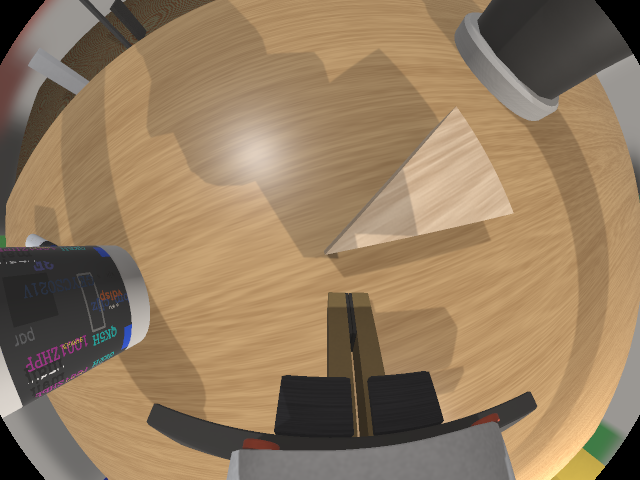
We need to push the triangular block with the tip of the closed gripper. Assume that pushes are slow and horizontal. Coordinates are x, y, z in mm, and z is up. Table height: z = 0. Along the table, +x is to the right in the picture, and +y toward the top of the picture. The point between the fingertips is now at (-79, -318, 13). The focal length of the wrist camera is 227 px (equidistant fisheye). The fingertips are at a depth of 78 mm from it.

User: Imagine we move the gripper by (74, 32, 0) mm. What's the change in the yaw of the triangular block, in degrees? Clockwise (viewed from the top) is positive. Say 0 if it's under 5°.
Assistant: 0

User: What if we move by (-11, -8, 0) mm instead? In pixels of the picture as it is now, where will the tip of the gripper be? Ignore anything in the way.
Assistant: (315, 323)
